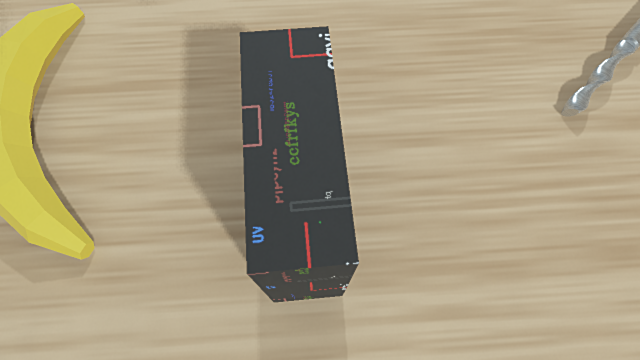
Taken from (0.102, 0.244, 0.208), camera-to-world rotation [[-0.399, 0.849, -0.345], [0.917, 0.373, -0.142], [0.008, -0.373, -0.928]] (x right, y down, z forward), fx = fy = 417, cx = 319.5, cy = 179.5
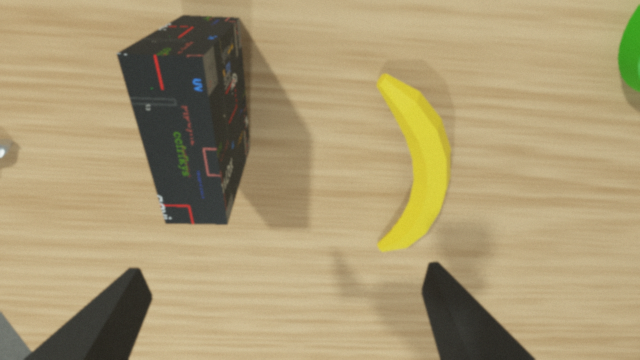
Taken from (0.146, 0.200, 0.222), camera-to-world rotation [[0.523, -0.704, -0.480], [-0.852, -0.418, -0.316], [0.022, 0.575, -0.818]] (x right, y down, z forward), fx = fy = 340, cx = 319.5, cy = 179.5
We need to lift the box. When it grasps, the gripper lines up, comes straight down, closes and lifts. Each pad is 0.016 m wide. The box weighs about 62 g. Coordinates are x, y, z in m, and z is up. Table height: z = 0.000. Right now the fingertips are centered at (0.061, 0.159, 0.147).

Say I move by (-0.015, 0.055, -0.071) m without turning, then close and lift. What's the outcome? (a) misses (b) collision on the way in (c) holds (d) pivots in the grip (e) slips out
c

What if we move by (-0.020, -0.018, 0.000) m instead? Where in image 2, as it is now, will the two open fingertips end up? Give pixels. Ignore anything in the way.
(179, 326) and (424, 321)

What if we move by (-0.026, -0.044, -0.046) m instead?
(251, 264) and (429, 261)

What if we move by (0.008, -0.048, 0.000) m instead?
(283, 312) and (534, 306)
